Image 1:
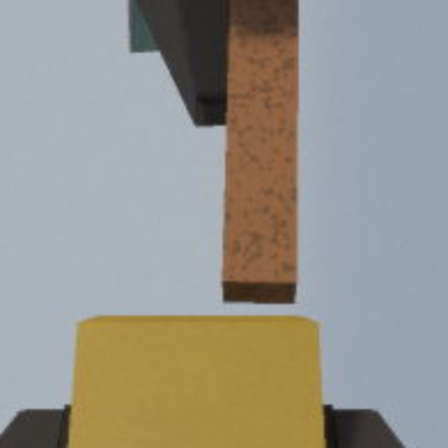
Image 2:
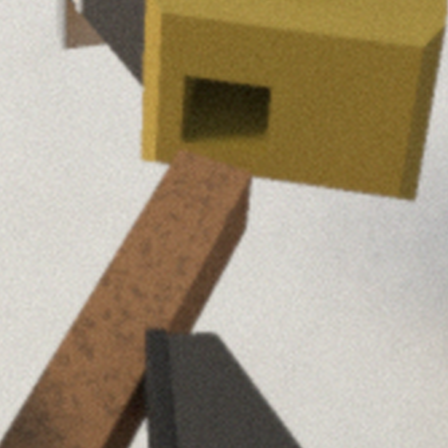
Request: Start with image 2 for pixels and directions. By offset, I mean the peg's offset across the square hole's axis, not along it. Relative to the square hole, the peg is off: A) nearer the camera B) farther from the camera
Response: B

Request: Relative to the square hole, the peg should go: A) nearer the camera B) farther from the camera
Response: A

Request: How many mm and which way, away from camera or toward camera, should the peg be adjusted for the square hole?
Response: 3.9 mm toward the camera.

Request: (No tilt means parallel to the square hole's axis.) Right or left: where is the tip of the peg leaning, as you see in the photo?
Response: right

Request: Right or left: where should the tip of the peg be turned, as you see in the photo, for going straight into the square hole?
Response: left

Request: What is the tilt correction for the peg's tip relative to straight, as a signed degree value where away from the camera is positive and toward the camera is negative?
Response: +3°
